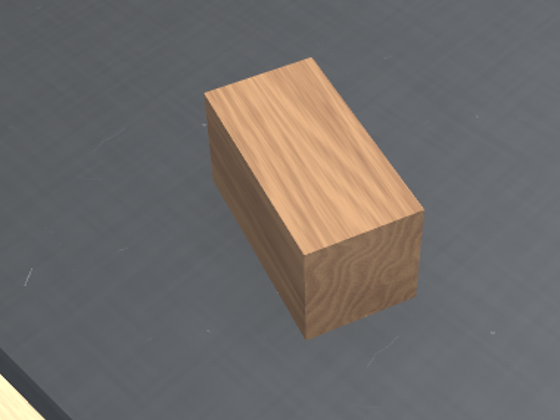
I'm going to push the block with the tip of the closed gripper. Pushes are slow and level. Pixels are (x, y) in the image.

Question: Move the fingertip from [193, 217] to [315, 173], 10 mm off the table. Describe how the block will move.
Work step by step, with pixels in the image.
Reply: In the image, it goes mostly right.
The center of mass is at [308, 193]. Projected to the push's height, it's at [309, 222].
The push's line passes above the center of mass.
Pushing right, above the center of mass, turns it clockwise.
Answer: It slides, and turns clockwise by about 40° (seen from above).
